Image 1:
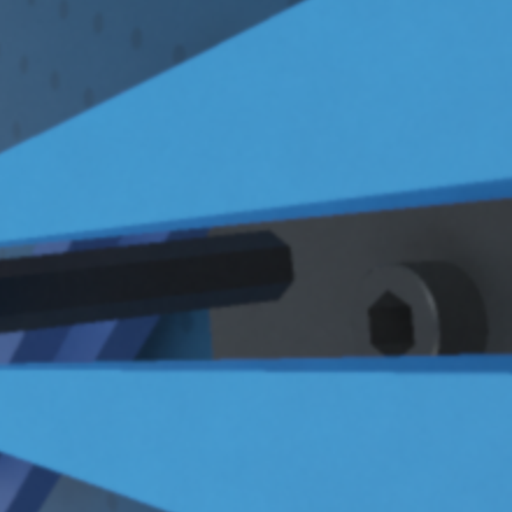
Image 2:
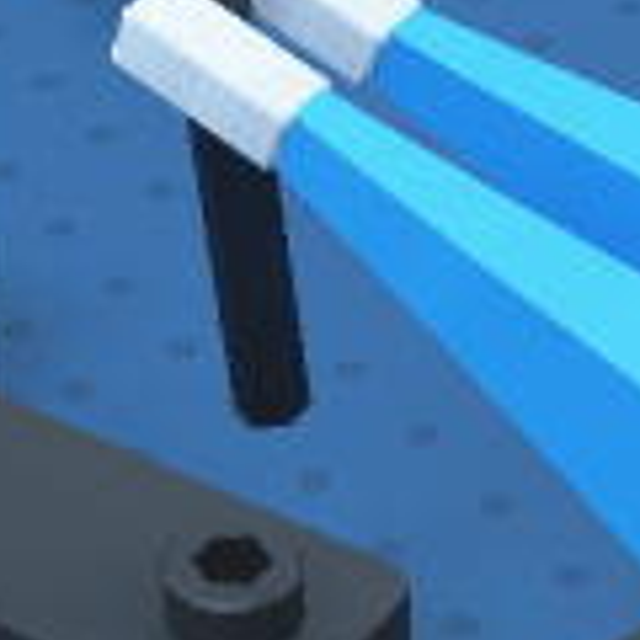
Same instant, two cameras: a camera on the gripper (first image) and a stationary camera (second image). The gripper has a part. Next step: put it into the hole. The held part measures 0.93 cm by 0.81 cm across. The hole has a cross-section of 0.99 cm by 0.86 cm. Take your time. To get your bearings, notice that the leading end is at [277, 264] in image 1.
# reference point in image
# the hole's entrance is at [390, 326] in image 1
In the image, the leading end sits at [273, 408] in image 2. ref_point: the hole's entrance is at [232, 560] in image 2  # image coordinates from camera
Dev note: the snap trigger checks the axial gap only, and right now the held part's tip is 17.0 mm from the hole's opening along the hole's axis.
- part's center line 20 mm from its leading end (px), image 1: [136, 280]
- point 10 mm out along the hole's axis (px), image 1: [327, 330]
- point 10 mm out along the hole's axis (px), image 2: [229, 495]
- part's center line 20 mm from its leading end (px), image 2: [252, 274]
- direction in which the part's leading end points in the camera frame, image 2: [0.16, 0.84, 0.52]
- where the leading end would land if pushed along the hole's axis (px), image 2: [277, 519]
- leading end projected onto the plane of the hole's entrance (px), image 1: [387, 259]
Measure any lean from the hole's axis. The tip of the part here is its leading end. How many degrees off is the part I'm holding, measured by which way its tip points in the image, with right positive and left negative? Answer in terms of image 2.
5°
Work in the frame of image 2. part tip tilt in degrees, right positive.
5
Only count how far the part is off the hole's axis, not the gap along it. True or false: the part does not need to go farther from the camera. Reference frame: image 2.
True
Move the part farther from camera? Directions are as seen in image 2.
No
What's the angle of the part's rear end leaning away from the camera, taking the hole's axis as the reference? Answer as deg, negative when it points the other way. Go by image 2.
0
